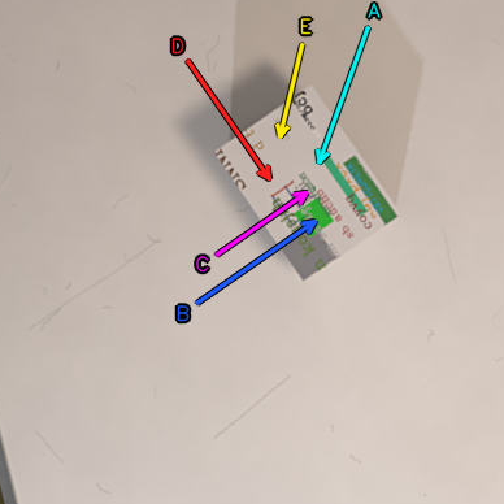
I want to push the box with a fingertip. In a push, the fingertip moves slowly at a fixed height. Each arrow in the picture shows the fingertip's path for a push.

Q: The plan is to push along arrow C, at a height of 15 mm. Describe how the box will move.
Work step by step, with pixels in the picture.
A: The push goes from [217, 254] to [306, 192].
In the picture, it goes mostly right.
The center of mass is at [309, 187].
The push's line passes through the center of mass.
Pushing right, through the center of mass, slides it with almost no turn.
Answer: It slides along with almost no turn.
